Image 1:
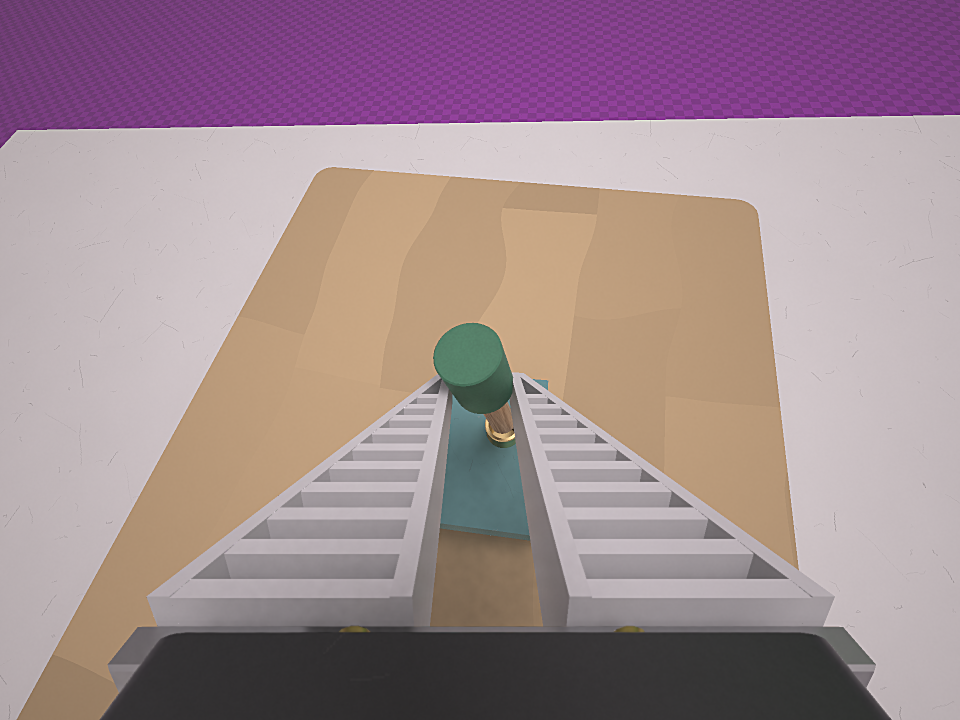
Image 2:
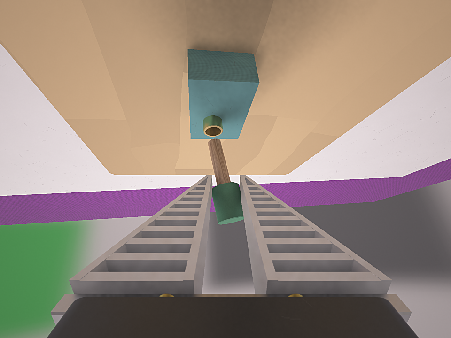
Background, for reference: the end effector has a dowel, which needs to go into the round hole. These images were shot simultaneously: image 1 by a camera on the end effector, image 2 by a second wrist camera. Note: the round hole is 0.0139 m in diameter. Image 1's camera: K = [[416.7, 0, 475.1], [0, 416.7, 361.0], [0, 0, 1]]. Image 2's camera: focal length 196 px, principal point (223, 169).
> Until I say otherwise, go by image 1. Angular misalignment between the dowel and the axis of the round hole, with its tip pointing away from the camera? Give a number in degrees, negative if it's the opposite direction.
0
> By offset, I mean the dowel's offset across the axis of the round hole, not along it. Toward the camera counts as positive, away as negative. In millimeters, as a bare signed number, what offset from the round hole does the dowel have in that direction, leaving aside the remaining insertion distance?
3.2
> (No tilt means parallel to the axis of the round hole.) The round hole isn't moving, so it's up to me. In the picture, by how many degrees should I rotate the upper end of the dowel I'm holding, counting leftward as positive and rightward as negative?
-8°
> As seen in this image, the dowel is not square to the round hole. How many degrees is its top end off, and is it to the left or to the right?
8 degrees, to the left
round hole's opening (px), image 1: (503, 423)
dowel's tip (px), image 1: (502, 421)
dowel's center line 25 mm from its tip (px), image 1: (492, 401)
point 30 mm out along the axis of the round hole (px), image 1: (501, 400)
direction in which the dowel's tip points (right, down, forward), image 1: [0.22, 0.44, 0.87]
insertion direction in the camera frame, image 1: [0.08, 0.45, 0.89]
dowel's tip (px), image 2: (214, 142)
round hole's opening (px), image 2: (213, 131)
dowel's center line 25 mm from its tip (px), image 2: (220, 168)
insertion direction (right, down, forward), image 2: [-0.08, -0.92, 0.38]
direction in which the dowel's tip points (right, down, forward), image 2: [-0.22, -0.90, 0.38]
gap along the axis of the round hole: 12.7 mm
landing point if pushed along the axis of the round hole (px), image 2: (213, 129)
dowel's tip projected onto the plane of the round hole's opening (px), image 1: (503, 430)
